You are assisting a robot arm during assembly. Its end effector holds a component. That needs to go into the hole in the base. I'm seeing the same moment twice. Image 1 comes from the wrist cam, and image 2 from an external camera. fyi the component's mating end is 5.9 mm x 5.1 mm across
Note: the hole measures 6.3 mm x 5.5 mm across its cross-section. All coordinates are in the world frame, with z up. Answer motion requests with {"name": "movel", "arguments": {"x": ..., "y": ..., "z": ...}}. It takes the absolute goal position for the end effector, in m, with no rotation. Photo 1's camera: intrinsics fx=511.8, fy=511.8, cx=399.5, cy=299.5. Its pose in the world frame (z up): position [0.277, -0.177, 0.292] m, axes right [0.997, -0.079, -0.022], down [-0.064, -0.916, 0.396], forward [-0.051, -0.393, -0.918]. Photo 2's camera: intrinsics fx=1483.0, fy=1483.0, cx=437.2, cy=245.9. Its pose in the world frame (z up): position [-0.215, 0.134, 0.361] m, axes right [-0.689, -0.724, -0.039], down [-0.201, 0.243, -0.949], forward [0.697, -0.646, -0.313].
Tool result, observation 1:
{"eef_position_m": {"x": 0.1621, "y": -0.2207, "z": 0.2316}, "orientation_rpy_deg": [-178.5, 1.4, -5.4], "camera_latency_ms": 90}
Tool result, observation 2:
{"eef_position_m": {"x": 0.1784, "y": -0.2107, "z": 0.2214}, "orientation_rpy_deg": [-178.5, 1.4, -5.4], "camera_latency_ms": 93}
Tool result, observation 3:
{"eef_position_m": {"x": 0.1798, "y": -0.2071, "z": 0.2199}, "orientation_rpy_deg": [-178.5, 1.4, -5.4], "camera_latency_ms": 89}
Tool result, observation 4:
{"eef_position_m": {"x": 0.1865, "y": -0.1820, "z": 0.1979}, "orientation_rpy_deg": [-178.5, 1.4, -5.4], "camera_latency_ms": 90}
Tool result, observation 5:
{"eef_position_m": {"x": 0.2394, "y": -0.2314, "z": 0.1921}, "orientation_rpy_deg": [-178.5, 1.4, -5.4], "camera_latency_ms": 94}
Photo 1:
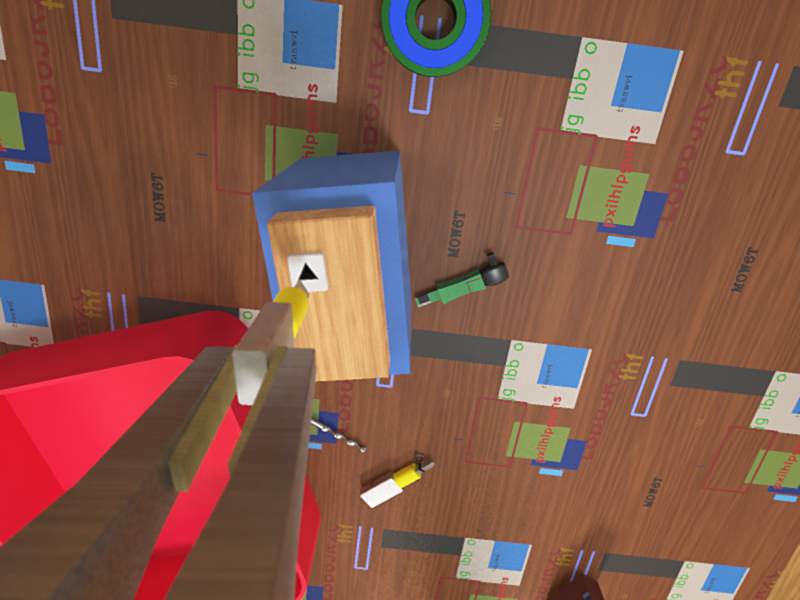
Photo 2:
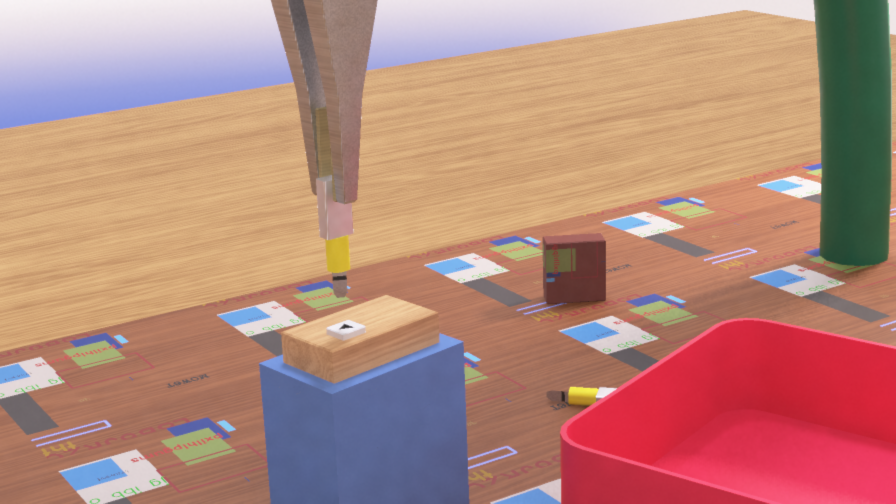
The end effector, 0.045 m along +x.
{"name": "movel", "arguments": {"x": 0.2844, "y": -0.2314, "z": 0.1921}}
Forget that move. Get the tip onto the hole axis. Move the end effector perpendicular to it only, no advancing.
{"name": "movel", "arguments": {"x": 0.2385, "y": -0.2325, "z": 0.1921}}
